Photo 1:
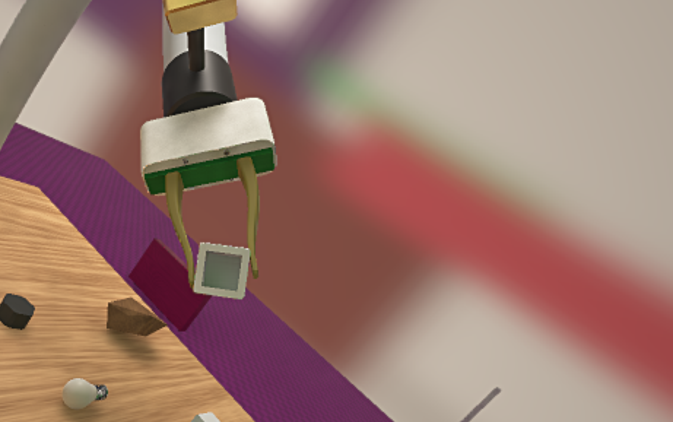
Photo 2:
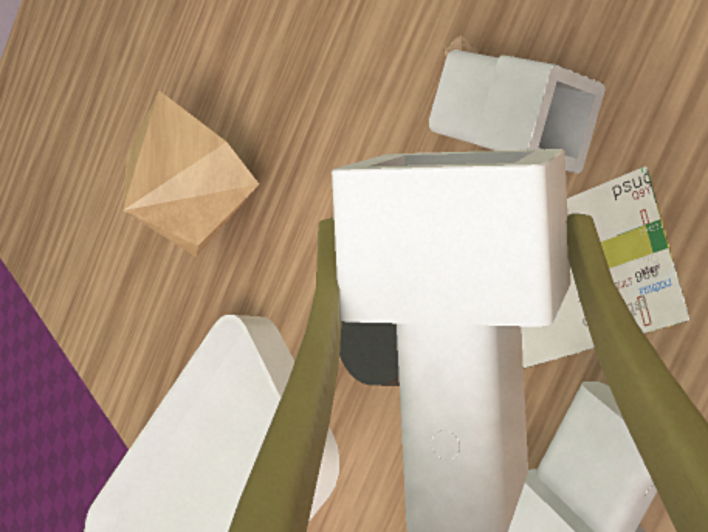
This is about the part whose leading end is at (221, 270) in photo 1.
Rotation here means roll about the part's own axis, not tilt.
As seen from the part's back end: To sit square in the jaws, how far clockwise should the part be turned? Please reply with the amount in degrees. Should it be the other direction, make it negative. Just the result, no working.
+18
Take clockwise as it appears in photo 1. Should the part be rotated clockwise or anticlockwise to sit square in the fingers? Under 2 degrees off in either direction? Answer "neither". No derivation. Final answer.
Anticlockwise
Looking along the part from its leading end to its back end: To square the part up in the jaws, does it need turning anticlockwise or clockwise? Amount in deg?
18 degrees anticlockwise
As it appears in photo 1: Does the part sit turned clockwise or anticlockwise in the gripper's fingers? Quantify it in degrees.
18 degrees clockwise
